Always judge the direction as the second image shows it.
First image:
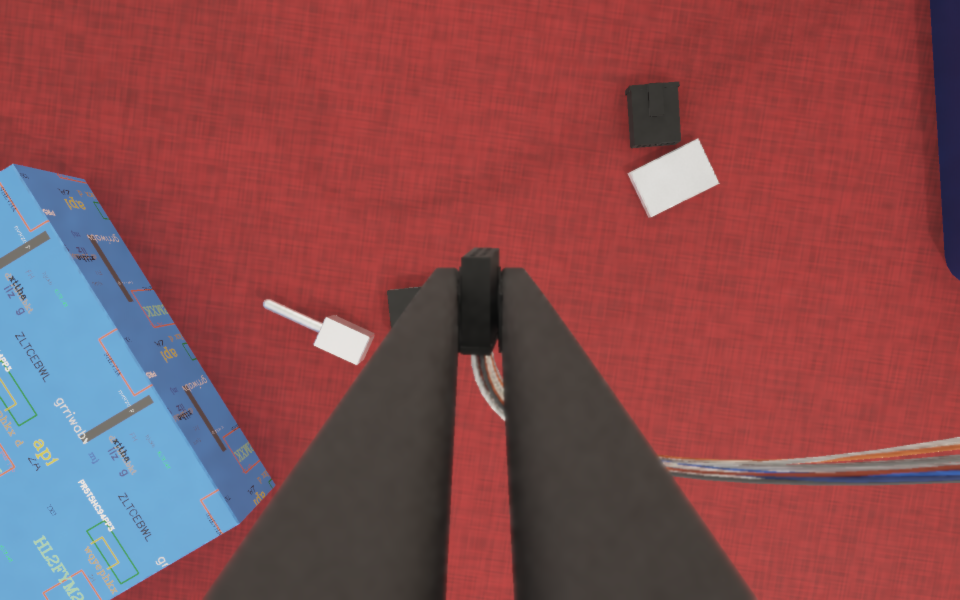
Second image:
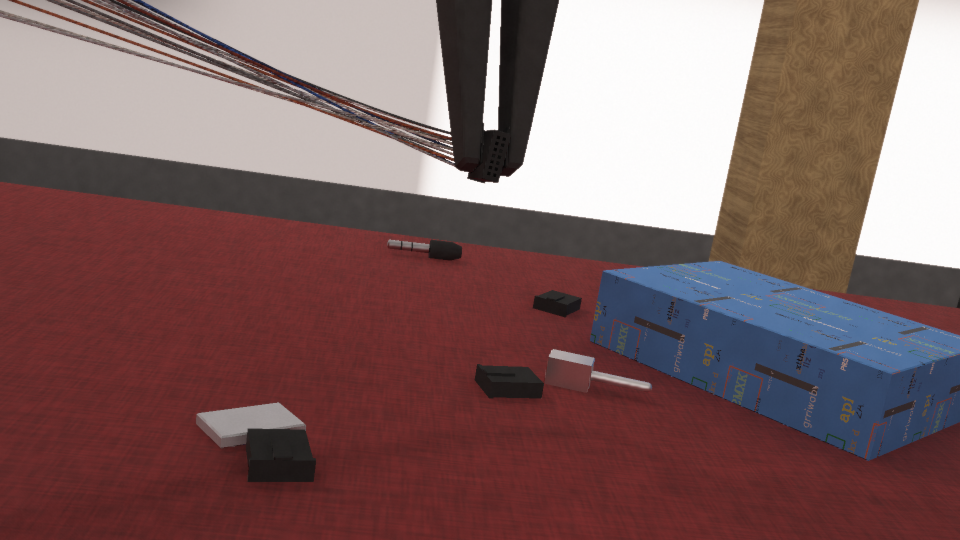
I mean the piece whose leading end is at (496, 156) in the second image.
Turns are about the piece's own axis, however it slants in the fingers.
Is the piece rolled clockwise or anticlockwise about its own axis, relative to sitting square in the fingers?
clockwise
